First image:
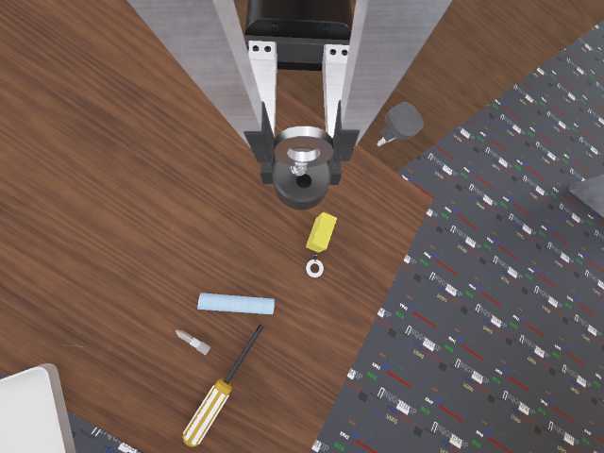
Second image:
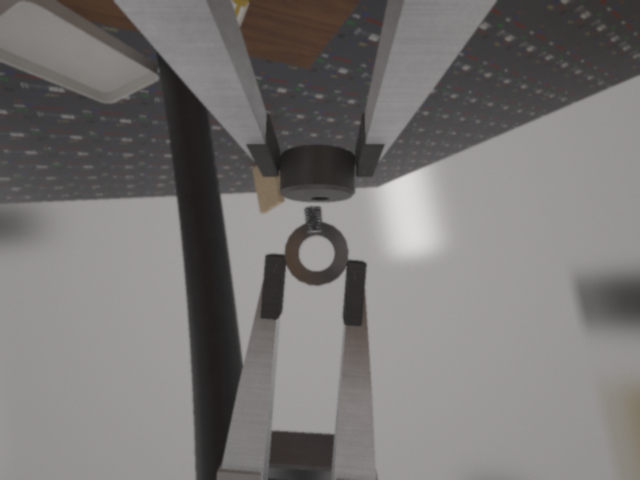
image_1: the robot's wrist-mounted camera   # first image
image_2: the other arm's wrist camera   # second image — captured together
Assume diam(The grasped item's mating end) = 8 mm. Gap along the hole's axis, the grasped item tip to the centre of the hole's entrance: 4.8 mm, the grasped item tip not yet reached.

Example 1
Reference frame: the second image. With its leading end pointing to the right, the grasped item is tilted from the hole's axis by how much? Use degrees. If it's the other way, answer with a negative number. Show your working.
Leading end at (312, 207)
30 mm back along its center line: (318, 278)
If it were straight, that would be at (312, 278)
The difference has a component of 6.3 px to the right
At about 2.4 px/mm, that's 6.3 / 2.4 = 2.6 mm
Its tail end leans asin(2.6 / 30) = 5° that way, so its leading end points to the left
Answer: -5
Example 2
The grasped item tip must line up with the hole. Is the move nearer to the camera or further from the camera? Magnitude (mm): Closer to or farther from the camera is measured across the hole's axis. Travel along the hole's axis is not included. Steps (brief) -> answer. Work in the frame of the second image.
The second image: leading end at (312, 207), hole at (320, 198)
The first image: leading end at (298, 169), hole at (304, 180)
Let g be the gap along the axis, d the offset away from the second image's camera, and s the offset to the right in the second image
s ≈ -3.2 mm
In the second image it looks 3.8 mm out along the axis: 0.98 g + 0.19 d = 3.8
In the first image it looks 5.6 mm out along the axis: 0.38 g - 0.92 d + 0.09 s = 5.6
Solving: g = 4.7 mm, d = -4.4 mm
Answer: further, 4.4 mm
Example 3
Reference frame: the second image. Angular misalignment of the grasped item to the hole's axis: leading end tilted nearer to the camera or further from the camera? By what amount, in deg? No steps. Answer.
further, 3°
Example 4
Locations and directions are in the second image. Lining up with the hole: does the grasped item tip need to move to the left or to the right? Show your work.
Leading end at (312, 207), hole at (320, 198)
Gap along the axis ≈ 4.8 mm
Pushed straight in, it lands at (312, 196)
Its miss has a component of 7.5 px to the left
Scale that way ≈ 2.31 px/mm
Offset = 7.5 / 2.31 = 3.2 mm
Answer: right
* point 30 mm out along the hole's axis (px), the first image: (307, 153)
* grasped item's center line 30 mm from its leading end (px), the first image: (307, 134)
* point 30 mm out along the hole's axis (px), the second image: (320, 266)
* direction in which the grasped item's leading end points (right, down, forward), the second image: [-0.09, -0.99, 0.11]
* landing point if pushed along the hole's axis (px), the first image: (298, 172)
